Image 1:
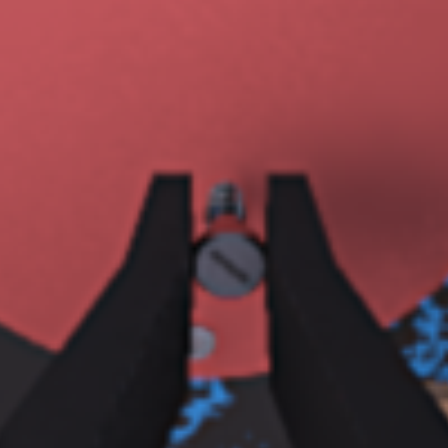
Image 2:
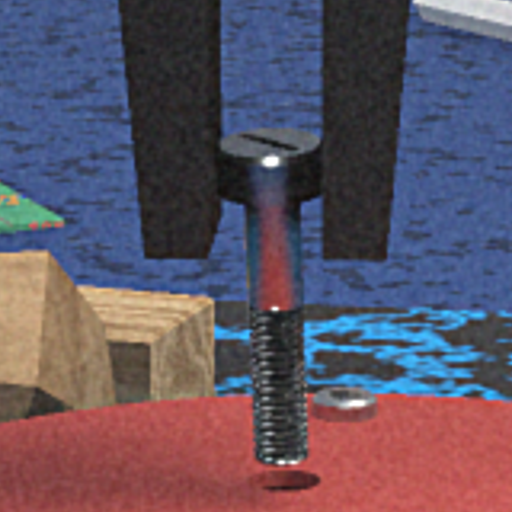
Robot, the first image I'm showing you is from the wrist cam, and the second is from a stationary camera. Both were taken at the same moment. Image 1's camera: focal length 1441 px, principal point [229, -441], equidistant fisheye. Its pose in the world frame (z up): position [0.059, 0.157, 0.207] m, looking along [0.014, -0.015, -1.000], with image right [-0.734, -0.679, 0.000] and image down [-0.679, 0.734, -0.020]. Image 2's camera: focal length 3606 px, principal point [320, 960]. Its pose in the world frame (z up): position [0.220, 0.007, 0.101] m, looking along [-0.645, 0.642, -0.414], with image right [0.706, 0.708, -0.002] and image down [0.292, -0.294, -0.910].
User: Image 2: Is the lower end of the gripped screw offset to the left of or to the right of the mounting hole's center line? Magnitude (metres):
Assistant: 0.0003 m left

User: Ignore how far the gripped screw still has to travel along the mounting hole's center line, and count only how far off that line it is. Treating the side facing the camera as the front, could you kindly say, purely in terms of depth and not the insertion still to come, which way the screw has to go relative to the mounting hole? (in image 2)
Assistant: Toward the back

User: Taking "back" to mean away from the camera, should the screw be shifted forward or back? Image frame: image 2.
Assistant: back

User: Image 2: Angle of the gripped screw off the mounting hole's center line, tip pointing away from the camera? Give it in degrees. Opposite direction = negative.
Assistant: 5

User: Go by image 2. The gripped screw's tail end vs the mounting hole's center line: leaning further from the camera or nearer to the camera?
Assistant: Nearer

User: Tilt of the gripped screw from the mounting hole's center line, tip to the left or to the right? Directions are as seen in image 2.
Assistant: Right

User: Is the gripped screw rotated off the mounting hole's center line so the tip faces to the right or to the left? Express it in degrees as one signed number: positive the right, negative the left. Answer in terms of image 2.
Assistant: 2
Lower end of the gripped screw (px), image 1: [225, 196]
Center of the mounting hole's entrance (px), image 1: [225, 215]
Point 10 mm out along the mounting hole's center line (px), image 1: [224, 244]
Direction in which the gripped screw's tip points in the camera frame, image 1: [-0.02, 0.11, 0.99]
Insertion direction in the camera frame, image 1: [0.00, 0.02, 1.00]
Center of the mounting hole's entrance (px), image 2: [284, 480]
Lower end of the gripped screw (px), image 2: [281, 457]
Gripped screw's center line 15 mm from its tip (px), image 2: [275, 293]
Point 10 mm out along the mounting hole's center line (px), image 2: [284, 371]
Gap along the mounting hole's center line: 0.0036 m
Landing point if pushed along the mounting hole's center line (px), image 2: [281, 496]
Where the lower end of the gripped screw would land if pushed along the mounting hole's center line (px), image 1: [225, 187]

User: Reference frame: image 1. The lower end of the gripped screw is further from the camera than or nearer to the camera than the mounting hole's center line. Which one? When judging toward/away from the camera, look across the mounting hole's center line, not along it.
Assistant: Nearer

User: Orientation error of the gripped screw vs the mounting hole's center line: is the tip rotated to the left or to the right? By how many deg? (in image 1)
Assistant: 1 degree left
